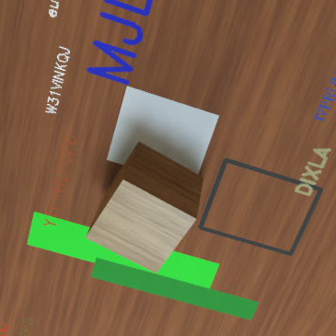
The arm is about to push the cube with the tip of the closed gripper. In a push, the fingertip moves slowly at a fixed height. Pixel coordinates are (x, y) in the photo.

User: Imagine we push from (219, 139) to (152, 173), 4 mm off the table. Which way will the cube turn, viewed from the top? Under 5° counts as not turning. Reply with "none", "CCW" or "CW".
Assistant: CCW
